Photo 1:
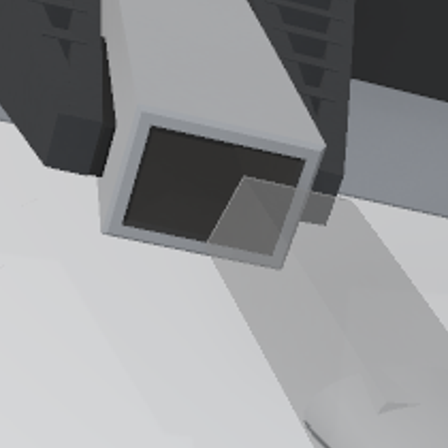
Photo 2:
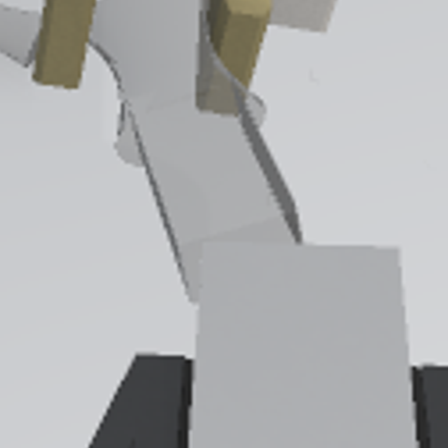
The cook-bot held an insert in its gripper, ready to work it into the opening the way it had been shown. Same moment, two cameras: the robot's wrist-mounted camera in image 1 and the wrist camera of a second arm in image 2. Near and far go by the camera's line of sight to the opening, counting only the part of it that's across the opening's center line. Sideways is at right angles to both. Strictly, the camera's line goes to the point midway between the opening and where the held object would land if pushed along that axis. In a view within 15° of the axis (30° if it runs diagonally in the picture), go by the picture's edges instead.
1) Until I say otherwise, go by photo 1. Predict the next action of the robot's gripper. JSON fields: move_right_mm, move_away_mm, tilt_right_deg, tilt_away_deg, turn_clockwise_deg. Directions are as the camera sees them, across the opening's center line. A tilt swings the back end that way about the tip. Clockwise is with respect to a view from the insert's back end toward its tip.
{"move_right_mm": -4.0, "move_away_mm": -2.2, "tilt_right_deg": -10, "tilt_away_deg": -15, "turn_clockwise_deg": -8}
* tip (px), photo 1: [278, 220]
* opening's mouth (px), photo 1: [213, 192]
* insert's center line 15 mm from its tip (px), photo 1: [363, 354]
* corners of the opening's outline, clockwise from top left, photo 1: [154, 130], [300, 163], [269, 250], [127, 221]
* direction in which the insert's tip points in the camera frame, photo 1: [-0.20, -0.54, 0.81]
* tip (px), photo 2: [244, 258]
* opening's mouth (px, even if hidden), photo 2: [300, 294]
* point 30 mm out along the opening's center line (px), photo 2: [298, 69]
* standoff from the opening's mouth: 3.5 mm
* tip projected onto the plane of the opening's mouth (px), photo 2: [243, 289]
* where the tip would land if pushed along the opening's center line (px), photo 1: [270, 200]
